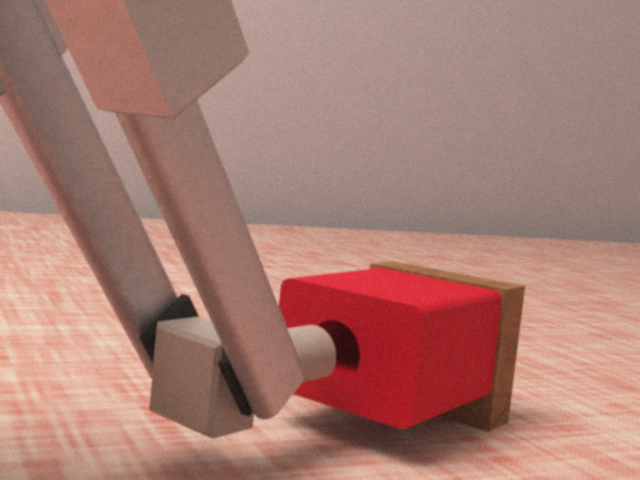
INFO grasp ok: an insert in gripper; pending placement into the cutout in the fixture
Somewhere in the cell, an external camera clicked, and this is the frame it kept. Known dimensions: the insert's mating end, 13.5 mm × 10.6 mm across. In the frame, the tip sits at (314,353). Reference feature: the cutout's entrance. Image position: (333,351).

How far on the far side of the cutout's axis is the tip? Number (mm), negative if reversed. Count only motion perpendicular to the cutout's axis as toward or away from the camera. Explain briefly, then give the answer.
Tip at (314,353), cutout at (333,351)
Gap along the axis ≈ 7.1 mm
Pushed straight in, it lands at (331,349)
Its miss has a component of 1.2 px away from the camera
Scale that way ≈ 3.35 px/mm
Offset = 1.2 / 3.35 = 0.4 mm
Answer: 0.4

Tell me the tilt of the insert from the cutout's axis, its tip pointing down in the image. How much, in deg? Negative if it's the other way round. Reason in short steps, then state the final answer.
Tip at (314,353)
30 mm back along its center line: (222,371)
If it were straight, that would be at (227,374)
The difference has a component of 3.9 px up in the image
At about 4.88 px/mm, that's 3.9 / 4.88 = 0.8 mm
Its rear end leans asin(0.8 / 30) = 2° that way, so its tip points down in the image
Answer: 2

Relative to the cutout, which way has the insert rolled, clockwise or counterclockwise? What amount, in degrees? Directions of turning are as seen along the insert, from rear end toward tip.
Clockwise, 1 degree

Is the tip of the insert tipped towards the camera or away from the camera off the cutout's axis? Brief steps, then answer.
If it were straight, the insert would be seen about 38° from end-on
It's seen about 40° from end-on
Its rear end leans 40 - 38 = 2° away from the camera, so its tip points towards the camera
Answer: Towards

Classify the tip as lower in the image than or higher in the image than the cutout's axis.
Higher

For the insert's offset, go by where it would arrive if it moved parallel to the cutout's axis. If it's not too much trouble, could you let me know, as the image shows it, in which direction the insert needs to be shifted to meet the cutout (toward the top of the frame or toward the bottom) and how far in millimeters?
Toward the bottom of the frame, 0.6 mm
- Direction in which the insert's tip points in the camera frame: [0.63, -0.01, 0.78]
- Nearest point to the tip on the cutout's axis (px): (315,356)
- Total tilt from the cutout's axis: 3 degrees
